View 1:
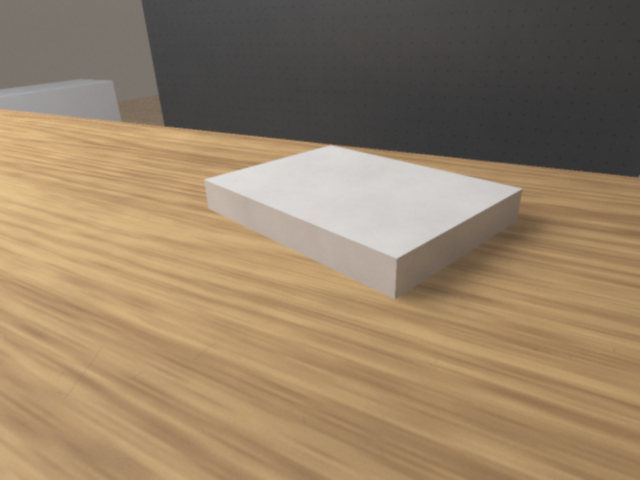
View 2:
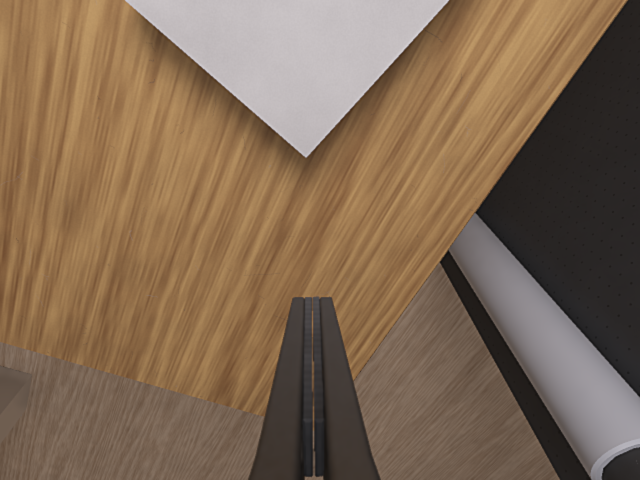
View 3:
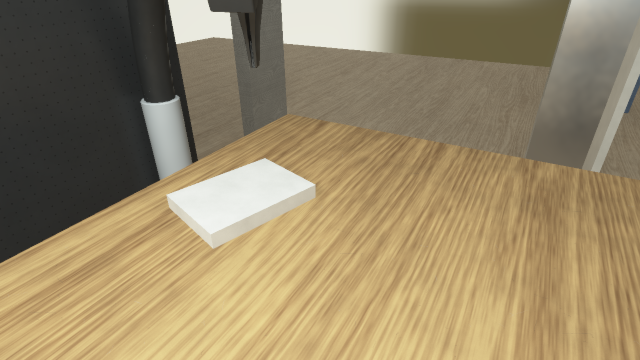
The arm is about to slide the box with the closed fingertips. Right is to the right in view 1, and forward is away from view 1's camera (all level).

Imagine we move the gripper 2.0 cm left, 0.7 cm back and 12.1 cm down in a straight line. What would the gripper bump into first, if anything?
Nothing
